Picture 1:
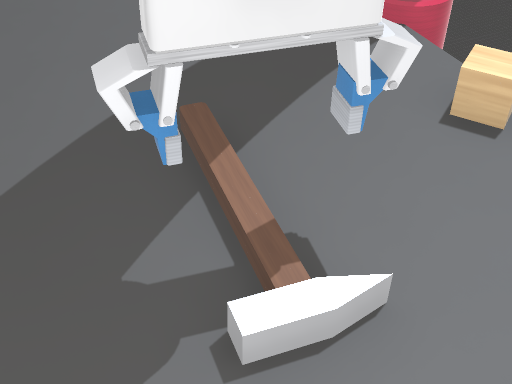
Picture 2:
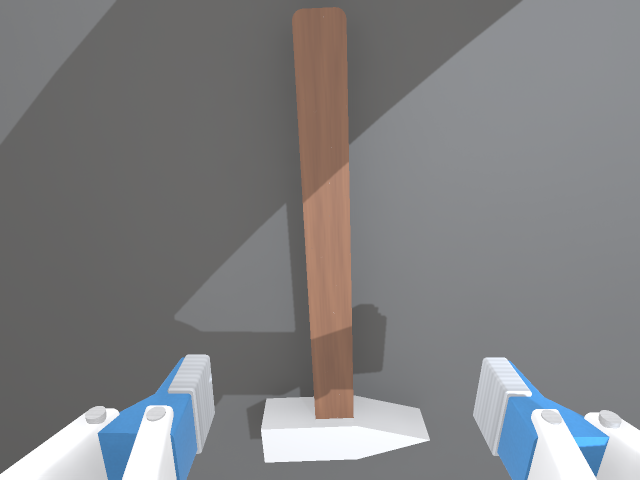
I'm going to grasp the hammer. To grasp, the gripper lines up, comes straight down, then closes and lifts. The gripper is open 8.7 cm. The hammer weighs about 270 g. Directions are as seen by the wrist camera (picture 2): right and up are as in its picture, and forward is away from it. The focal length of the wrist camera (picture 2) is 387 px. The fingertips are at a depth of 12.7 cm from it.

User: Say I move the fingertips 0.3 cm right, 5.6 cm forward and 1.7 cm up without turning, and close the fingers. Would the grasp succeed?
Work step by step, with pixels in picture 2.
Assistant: Open fingertips: (251, 303) and (435, 305)
Their height above the table: 0.9 cm
Way in: clear.
The fingers overlap it by 0.8 cm from their tips.
Width at the pads: 1.9 cm
Once gripped, the pads press on it head-on.
Weight: about 270 g
Center of mass: (329, 407), 5.9 cm horizontally from the middle of where it's gripped
The pads can hold that.
Answer: Yes

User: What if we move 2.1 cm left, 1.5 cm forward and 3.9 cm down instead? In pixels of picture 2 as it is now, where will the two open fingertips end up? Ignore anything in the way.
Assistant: (165, 476) and (402, 478)

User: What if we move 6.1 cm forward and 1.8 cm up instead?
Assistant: (247, 300) and (426, 302)

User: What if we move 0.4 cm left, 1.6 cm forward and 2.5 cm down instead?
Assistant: (214, 436) and (449, 438)

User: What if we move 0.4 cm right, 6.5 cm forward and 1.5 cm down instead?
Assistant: (256, 365) and (431, 367)
